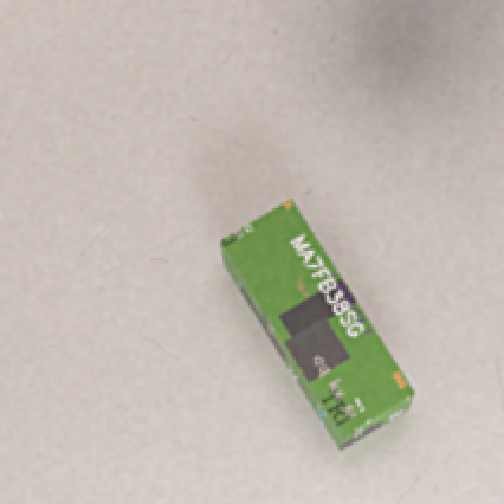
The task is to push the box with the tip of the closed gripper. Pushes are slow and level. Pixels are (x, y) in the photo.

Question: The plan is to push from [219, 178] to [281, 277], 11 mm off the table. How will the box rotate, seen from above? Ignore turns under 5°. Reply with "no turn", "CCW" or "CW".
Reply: no turn
